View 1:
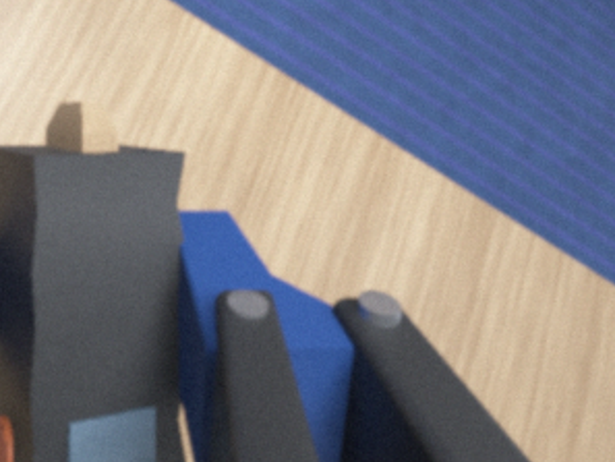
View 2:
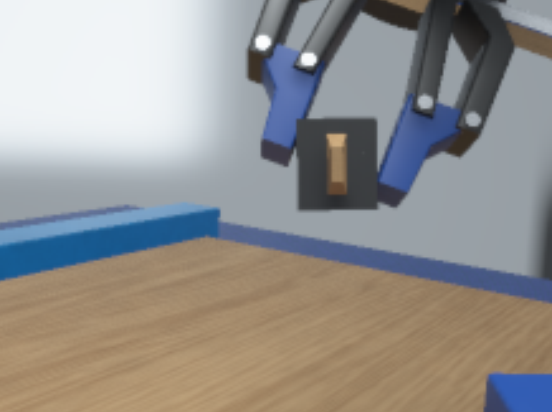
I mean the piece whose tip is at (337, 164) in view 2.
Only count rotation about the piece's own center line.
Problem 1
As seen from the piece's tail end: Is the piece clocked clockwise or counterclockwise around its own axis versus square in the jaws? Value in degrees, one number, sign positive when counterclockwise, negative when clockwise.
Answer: -22
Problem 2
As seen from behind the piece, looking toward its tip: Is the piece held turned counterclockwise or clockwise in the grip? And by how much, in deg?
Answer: Clockwise, 22 degrees
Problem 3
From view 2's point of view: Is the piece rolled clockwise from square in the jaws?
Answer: No
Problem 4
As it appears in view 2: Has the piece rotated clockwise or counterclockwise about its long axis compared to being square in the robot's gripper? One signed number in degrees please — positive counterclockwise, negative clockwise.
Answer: 22
